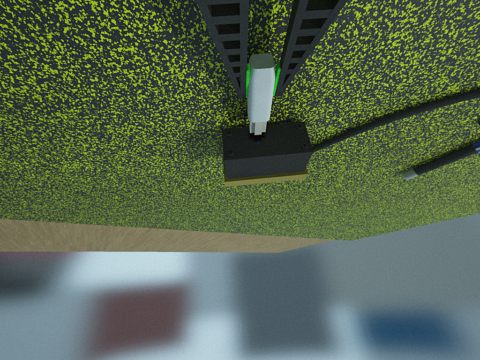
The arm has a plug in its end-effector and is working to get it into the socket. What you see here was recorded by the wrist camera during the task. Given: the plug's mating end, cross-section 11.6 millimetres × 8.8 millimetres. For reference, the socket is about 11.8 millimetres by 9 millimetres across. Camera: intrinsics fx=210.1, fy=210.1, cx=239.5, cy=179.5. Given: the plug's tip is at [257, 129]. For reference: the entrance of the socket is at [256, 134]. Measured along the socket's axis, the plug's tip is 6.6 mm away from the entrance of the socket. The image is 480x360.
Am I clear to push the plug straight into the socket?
Yes. It's lined up and straight, so push it straight in.
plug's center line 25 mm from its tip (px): [259, 103]
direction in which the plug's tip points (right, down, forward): [0.02, 0.45, 0.89]
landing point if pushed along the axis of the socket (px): [257, 134]
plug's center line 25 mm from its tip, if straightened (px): [258, 103]
